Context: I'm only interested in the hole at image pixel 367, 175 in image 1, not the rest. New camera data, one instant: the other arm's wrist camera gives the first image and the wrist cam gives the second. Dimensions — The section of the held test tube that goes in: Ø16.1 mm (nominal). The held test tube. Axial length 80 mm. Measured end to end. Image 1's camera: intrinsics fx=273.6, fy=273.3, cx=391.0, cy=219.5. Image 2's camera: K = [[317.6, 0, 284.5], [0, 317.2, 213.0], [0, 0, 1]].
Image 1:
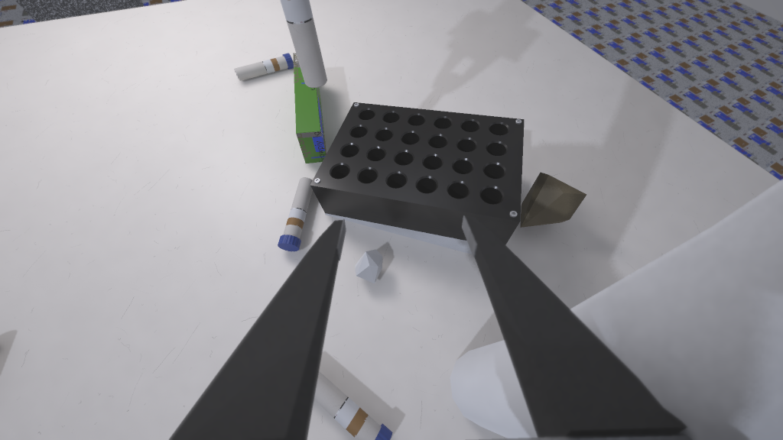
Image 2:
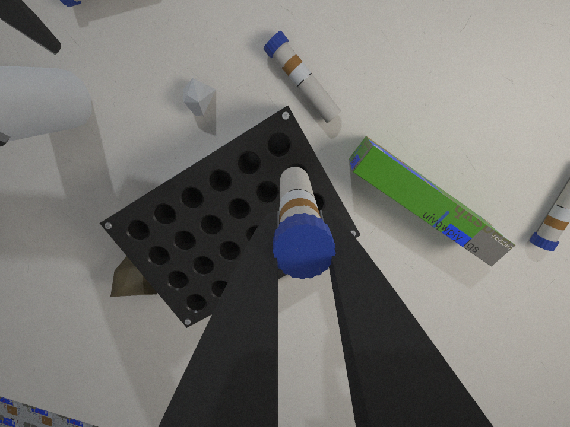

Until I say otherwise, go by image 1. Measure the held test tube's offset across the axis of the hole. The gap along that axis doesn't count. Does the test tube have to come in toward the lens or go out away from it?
in
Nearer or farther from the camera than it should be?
farther
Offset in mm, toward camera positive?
-27.5 mm
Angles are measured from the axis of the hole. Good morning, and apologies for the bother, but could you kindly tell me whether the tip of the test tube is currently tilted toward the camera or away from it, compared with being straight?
Toward
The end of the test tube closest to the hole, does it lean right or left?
It leans left.
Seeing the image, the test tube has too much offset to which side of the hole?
The left
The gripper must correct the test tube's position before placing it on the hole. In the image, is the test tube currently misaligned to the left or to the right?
To the left
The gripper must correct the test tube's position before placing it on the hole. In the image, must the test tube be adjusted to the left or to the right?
To the right
